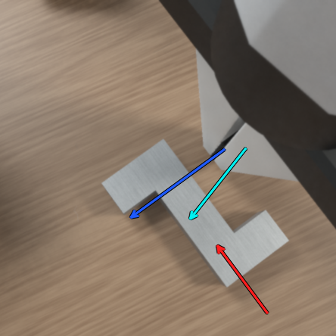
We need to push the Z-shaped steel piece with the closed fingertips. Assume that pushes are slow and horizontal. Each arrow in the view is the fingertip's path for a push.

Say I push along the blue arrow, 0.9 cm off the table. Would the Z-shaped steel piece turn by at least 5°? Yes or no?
Yes
